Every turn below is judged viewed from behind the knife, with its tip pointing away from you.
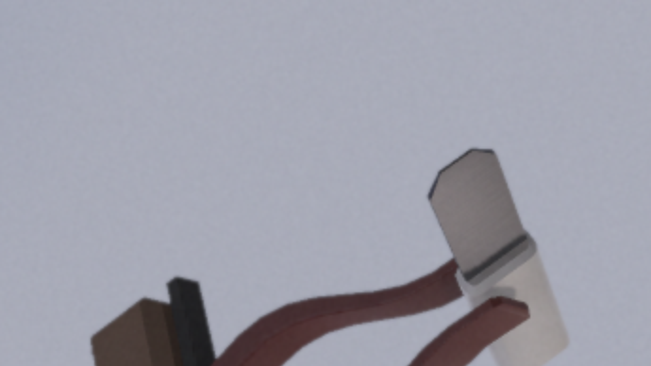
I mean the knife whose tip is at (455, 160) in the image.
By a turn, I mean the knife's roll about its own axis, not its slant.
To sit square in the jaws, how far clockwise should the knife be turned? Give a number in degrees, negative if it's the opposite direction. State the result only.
-18.0
